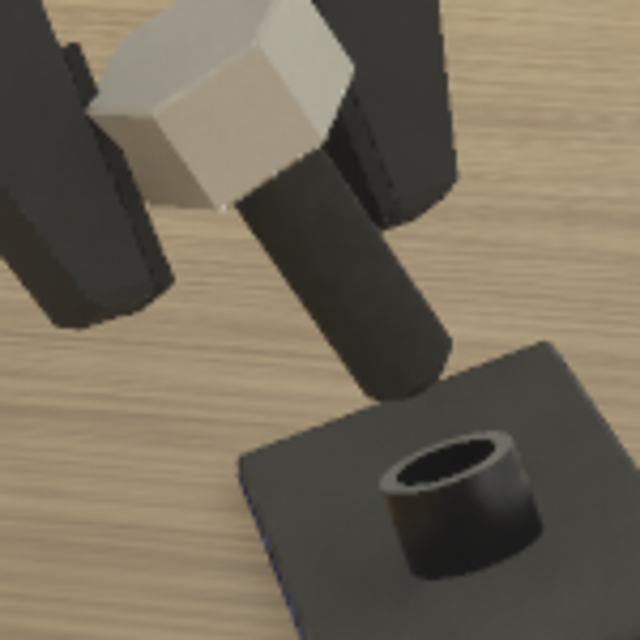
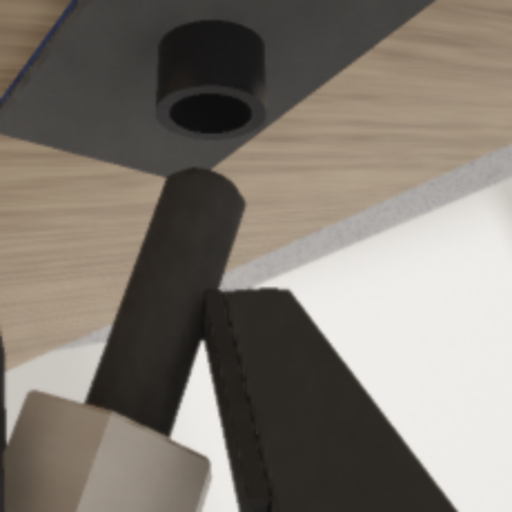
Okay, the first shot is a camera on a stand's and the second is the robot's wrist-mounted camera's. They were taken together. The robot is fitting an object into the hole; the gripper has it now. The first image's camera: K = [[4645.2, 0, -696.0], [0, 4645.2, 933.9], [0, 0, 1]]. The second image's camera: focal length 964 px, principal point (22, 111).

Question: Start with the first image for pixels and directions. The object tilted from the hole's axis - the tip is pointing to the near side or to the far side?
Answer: Far side
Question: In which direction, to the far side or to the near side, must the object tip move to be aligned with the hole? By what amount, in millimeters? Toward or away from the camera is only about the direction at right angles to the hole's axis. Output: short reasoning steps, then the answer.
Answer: The first image: tip at (415, 378), hole at (445, 462)
The second image: tip at (209, 181), hole at (210, 114)
Let g be the gap along the axis, d the offset away from the first image's camera, and s the offset to the right in the first image
s ≈ 0.0 mm
In the first image it looks 9.0 mm out along the axis: 0.95 g + 0.3 d = 9.0
In the second image it looks 8.2 mm out along the axis: 0.87 g - 0.42 d + 0.26 s = 8.2
Solving: g = 9.5 mm, d = 0.1 mm
Answer: Near side, 0.1 mm
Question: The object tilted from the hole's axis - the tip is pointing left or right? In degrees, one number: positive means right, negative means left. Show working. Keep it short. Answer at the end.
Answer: Tip at (415, 378)
30 mm back along its center line: (262, 154)
If it were straight, that would be at (319, 104)
The difference has a component of 69.6 px left
At about 10.46 px/mm, that's 69.6 / 10.46 = 6.7 mm
Its back end leans asin(6.7 / 30) = 13° that way, so its tip points right
Answer: +13
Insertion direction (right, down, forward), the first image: [0.39, 0.87, 0.31]
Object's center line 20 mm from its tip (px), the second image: (157, 332)
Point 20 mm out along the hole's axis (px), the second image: (208, 261)
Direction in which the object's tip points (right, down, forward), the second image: [0.38, -0.85, 0.38]
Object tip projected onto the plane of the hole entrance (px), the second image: (210, 114)
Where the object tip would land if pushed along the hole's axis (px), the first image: (445, 462)
